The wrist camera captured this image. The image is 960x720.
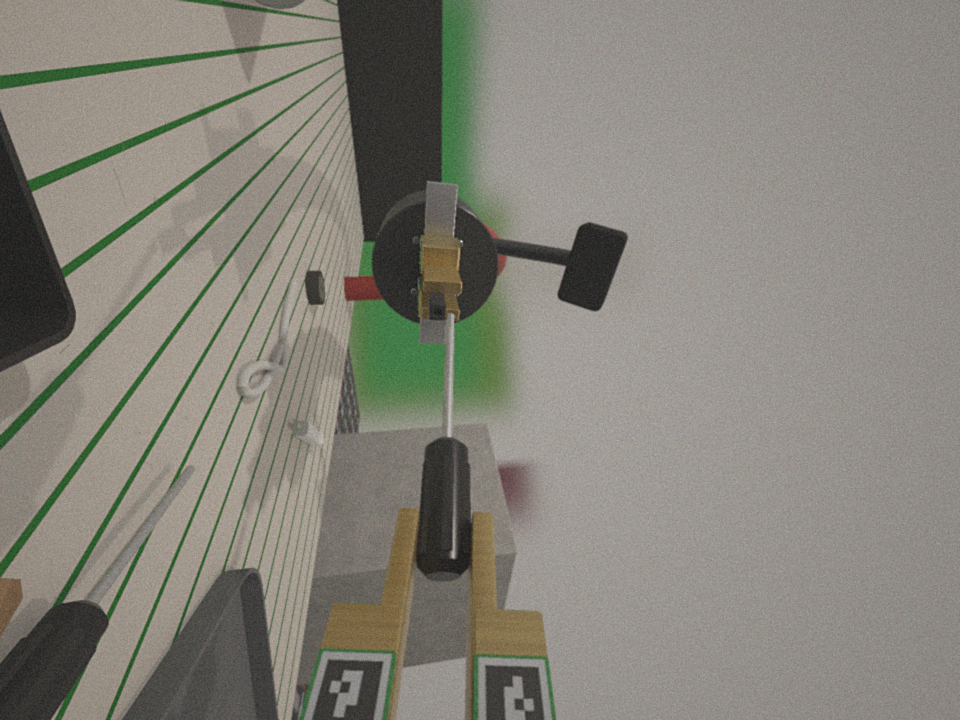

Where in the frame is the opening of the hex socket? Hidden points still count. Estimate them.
[437, 312]
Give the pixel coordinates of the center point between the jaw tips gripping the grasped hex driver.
[444, 530]
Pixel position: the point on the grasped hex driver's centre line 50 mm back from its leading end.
[448, 398]
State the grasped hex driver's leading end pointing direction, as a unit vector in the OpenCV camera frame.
[-0.03, -0.74, 0.67]
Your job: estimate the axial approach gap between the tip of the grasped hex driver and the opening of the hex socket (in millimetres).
3.4 mm
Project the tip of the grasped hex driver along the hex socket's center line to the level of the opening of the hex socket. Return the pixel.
[449, 313]
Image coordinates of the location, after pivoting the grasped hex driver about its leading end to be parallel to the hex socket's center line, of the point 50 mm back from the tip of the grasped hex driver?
[459, 364]
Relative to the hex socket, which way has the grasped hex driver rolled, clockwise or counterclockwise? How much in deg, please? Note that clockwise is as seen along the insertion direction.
Hard to tell from this view: probably between 33° clockwise and 2° clockwise. A closer look or another angle would help.
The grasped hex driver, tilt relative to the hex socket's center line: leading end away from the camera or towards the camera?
Towards
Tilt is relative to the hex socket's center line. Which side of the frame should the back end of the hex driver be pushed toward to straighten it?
Right
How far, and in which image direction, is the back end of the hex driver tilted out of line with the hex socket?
8° to the left
